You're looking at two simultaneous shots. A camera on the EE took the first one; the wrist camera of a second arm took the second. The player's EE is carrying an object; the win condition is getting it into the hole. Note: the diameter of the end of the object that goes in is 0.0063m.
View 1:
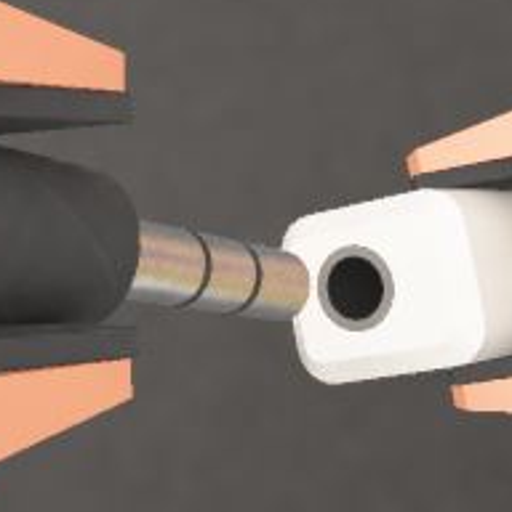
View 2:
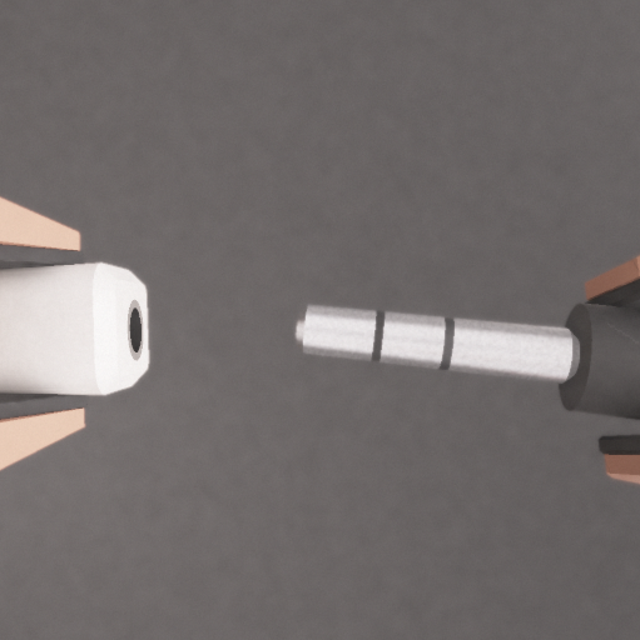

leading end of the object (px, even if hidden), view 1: [285, 286]
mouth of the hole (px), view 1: [355, 288]
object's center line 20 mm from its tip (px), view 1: [153, 263]
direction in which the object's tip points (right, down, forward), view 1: [0.61, 0.17, 0.77]
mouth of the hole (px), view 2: [135, 330]
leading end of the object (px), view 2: [298, 327]
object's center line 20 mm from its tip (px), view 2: [473, 346]
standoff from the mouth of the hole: 23.4 mm
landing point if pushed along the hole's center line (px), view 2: [124, 332]
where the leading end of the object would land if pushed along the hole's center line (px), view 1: [407, 276]

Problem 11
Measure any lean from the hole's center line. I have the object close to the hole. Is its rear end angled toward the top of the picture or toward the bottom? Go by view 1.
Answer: Top

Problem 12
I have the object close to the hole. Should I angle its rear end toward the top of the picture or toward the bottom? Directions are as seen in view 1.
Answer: Bottom

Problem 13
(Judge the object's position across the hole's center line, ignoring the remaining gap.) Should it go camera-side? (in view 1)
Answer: No.

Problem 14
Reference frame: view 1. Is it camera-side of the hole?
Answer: Yes.

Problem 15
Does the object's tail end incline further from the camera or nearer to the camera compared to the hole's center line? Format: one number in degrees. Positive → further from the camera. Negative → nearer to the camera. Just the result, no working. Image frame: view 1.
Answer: -1

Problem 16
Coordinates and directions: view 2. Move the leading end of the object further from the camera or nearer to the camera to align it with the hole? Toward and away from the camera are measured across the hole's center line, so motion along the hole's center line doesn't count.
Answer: further

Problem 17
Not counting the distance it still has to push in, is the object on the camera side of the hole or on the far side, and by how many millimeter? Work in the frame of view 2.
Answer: On the camera side, 6.2 mm.
